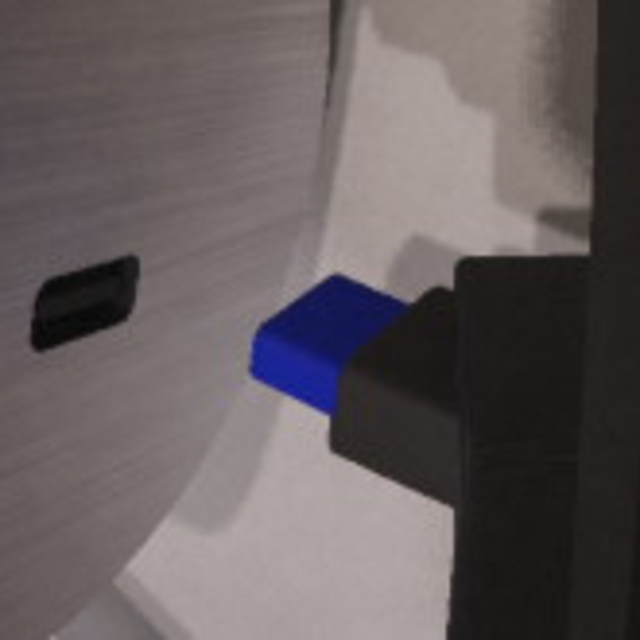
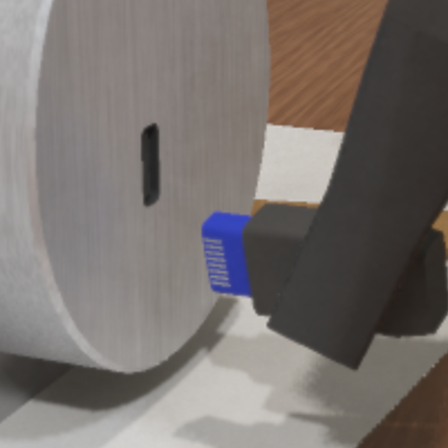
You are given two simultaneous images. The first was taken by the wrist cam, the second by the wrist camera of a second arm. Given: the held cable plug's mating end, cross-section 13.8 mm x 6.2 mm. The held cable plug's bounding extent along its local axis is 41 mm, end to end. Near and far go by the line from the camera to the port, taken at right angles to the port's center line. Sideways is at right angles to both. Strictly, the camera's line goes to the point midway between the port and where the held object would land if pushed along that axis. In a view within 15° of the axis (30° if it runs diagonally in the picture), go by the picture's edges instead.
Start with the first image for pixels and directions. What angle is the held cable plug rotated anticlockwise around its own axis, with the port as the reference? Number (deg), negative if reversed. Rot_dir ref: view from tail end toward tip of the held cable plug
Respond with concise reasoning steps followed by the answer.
Across its tip, its midline runs from (289, 349) to (298, 295)
Matched to the port, that would run from (285, 352) to (302, 293)
So it's rolled about 12° anticlockwise
Answer: 12
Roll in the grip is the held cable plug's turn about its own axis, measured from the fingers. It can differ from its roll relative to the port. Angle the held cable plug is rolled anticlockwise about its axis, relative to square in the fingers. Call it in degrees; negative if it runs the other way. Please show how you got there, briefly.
Across its tip, its midline runs from (289, 349) to (298, 295)
Square in the fingers, that would run from (290, 349) to (298, 295)
So it's rolled about 0°
Answer: 0
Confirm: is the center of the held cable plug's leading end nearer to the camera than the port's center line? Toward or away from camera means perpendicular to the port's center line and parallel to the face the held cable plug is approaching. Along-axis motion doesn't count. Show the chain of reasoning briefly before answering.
The first image: tip at (294, 323), port at (87, 302)
The second image: tip at (214, 251), port at (150, 165)
Let g be the gap along the axis, d the offset away from the first image's camera, and s the offset downward in the first image
s ≈ -5.1 mm
In the first image it looks 17.2 mm out along the axis: 0.85 g + 0.53 d + 0.01 s = 17.2
In the second image it looks 13.7 mm across the axis (down is positive): 0.99 d - 0.14 s = 13.7
Solving: g = 12.1 mm, d = 13.1 mm
Answer: no
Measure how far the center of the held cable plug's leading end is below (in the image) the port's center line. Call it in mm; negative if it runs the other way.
-5.1
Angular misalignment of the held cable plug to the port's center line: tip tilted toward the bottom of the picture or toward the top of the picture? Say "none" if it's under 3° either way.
up
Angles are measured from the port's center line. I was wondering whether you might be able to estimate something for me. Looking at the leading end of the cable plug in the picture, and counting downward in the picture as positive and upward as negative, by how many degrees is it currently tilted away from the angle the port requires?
-6°
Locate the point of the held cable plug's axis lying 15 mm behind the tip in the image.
(445, 391)
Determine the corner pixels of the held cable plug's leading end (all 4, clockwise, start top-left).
(253, 327), (339, 265), (330, 318), (245, 383)
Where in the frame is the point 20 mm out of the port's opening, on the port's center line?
(296, 386)
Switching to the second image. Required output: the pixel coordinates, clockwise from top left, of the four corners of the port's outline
(140, 129), (158, 120), (160, 199), (143, 210)
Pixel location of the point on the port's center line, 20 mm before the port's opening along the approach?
(257, 175)
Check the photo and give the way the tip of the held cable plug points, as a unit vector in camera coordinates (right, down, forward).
[-0.87, -0.07, 0.49]
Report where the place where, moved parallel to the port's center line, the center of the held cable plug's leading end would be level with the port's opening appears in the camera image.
(150, 243)
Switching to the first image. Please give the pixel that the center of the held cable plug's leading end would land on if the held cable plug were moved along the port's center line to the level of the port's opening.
(179, 280)
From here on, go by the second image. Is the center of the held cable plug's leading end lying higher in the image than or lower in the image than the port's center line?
lower
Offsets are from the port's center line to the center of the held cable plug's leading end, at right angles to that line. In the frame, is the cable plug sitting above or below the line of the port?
Below
